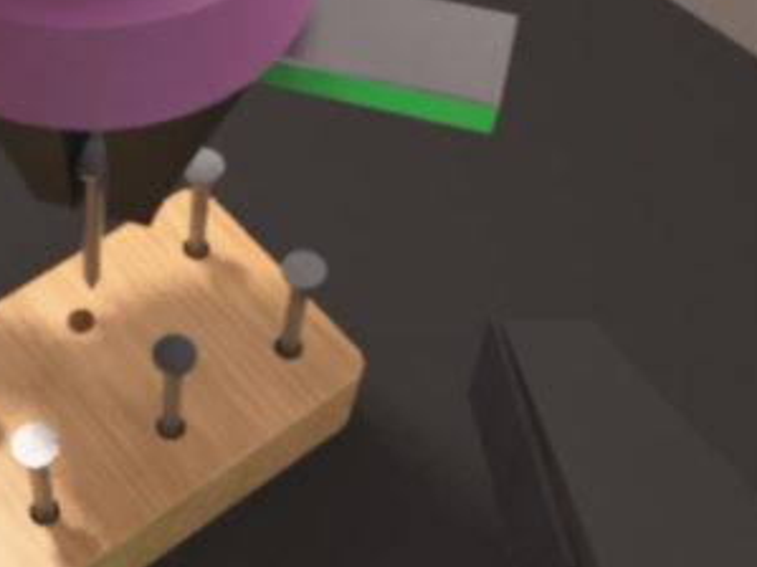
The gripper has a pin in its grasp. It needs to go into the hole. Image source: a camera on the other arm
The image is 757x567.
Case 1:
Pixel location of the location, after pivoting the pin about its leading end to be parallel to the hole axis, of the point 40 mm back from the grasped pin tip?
(86, 166)
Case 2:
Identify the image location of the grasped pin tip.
(91, 290)
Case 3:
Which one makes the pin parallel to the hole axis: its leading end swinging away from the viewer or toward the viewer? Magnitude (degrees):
Toward, 1°
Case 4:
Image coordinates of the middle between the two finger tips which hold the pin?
(100, 195)
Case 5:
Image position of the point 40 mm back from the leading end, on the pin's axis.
(93, 168)
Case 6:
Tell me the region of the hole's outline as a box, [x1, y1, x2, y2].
[66, 308, 95, 333]
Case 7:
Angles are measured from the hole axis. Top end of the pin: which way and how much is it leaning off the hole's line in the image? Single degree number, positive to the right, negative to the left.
2°
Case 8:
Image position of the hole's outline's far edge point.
(80, 308)
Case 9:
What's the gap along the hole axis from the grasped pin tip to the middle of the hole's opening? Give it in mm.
7.3 mm
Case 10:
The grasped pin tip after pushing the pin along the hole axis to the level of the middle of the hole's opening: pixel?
(92, 309)
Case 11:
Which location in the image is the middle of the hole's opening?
(81, 320)
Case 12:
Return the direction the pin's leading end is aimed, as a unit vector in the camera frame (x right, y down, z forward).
[0.00, 0.53, 0.85]
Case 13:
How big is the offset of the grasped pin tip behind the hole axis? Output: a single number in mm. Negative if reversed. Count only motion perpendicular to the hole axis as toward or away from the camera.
2.6
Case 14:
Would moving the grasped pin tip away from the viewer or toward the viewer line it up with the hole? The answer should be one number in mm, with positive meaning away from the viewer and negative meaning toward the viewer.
-2.6
